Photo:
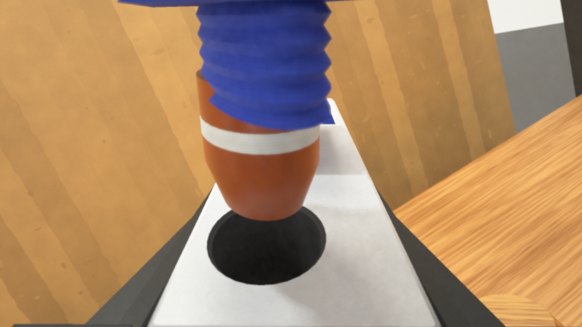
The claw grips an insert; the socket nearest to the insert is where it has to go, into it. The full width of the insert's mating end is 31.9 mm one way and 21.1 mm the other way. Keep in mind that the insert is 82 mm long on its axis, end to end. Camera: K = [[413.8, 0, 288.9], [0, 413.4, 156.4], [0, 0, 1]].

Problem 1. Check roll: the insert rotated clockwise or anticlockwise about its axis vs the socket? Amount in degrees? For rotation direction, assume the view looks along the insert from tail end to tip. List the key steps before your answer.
Across its tip, its midline runs from [223, 197] to [300, 187]
Matched to the socket, that would run from [224, 193] to [302, 191]
So it's rolled about 15° anticlockwise
=> anticlockwise, 15°
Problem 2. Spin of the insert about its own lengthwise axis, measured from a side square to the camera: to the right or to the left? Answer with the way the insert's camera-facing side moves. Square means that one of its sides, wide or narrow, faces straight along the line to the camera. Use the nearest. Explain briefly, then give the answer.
Across its tip, its midline runs from [223, 197] to [300, 187]
Square to the camera, that would run from [223, 194] to [302, 190]
So it's rolled about 9° to the right
=> right
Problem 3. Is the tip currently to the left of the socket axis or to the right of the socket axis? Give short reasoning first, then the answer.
Tip at [263, 192], socket at [267, 233]
Gap along the axis ≈ 11.2 mm
Pushed straight in, it lands at [264, 242]
Its miss has a component of 3.2 px to the left
Scale that way ≈ 4.79 px/mm
Offset = 3.2 / 4.79 = 0.7 mm
=> left
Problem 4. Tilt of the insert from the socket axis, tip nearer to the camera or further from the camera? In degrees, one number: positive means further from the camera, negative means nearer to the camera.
+1
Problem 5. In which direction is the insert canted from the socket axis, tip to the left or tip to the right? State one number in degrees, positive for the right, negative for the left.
+1
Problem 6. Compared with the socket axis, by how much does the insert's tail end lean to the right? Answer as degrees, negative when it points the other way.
-1
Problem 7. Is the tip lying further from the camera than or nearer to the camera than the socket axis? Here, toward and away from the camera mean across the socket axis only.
nearer
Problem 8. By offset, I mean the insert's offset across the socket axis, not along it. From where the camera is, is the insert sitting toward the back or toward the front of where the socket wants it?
front
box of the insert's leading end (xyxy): [223, 170, 304, 220]
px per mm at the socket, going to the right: 4.7
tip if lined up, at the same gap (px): [266, 185]
